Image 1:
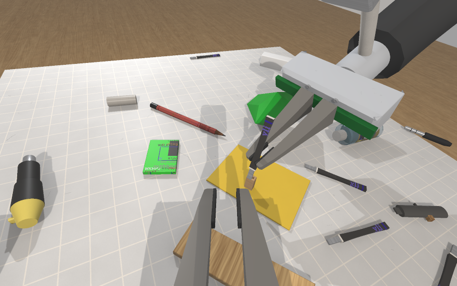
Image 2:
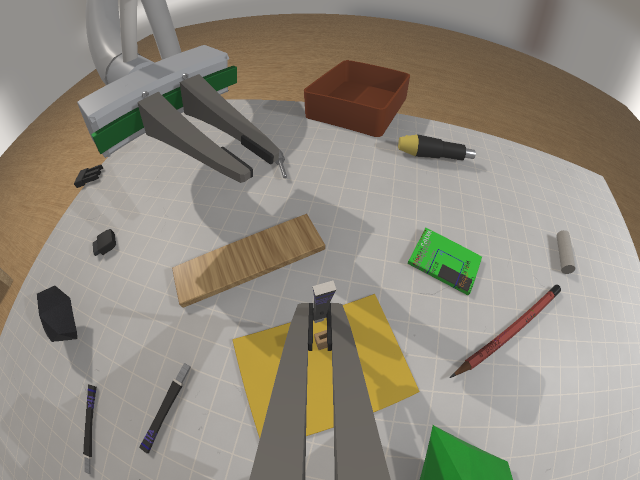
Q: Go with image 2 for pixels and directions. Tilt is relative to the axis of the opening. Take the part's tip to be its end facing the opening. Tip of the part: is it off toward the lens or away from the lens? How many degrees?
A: Away from the lens, 10°
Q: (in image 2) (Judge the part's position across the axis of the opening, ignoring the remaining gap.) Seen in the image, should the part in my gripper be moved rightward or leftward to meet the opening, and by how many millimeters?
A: Rightward, 2.5 mm
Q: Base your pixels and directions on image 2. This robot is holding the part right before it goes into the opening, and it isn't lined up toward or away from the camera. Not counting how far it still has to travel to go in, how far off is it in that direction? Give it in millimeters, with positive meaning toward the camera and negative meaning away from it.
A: -8.5 mm
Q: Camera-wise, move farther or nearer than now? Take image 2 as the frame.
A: Nearer
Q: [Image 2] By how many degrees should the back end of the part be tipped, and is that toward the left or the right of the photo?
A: 2°, toward the left.
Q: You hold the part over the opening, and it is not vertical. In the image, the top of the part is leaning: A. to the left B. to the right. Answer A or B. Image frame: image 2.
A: B
